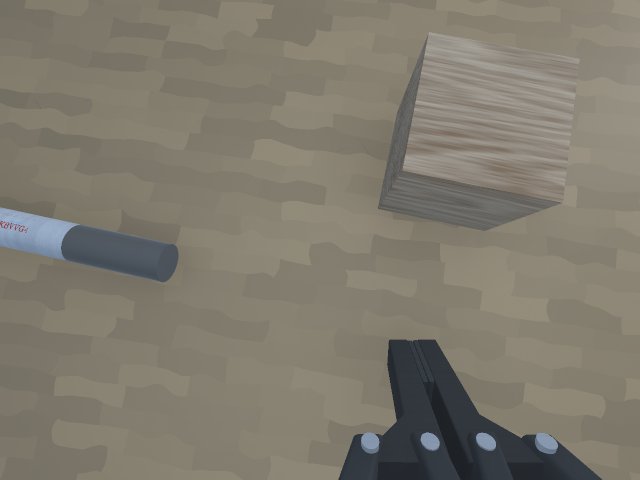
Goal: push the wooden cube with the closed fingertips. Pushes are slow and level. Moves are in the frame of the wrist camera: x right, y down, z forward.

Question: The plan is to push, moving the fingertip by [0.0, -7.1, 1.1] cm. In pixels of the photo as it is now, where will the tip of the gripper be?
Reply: [404, 175]

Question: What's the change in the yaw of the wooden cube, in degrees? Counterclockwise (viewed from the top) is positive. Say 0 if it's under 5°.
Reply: -20
